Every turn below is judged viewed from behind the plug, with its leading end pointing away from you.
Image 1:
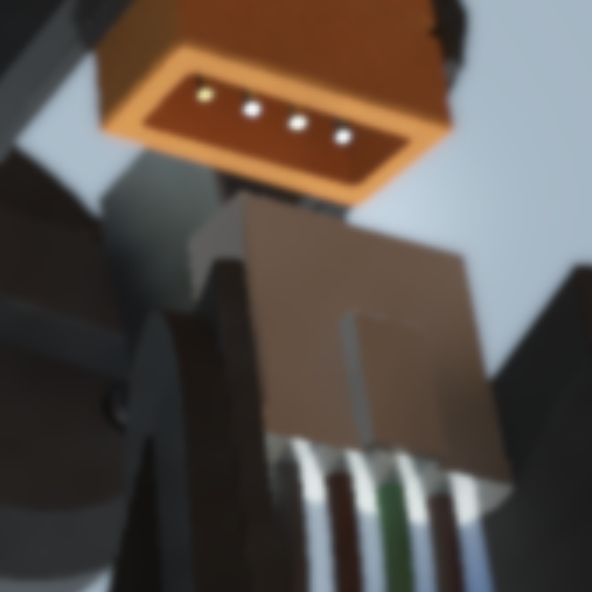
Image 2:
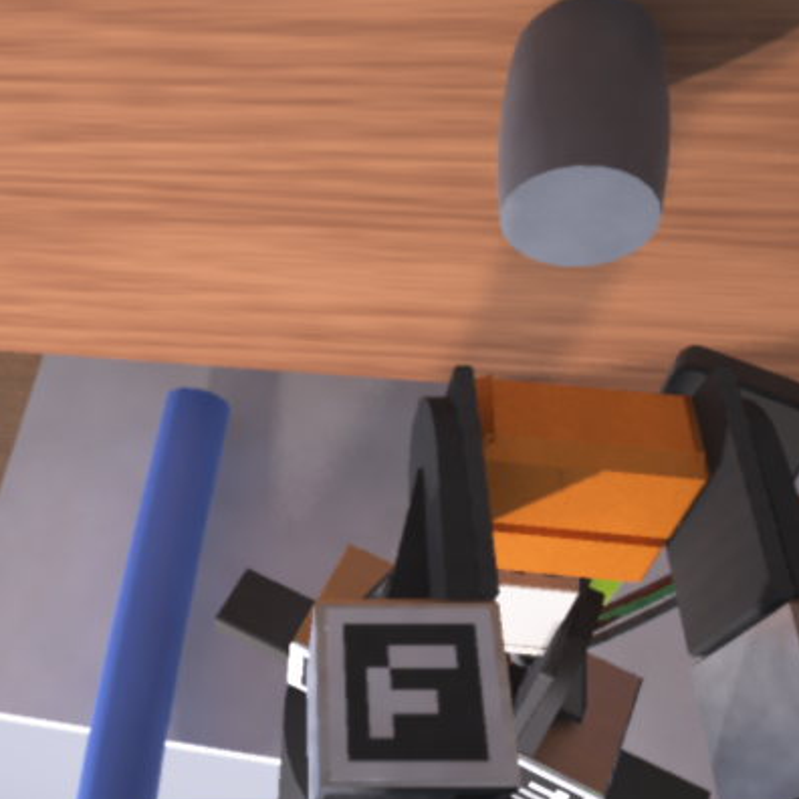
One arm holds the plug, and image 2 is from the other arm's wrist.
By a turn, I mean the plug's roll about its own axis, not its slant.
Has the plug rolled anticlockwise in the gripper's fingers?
no
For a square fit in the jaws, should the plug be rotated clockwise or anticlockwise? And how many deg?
anticlockwise, 22.5 degrees
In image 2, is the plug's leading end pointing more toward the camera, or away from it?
toward
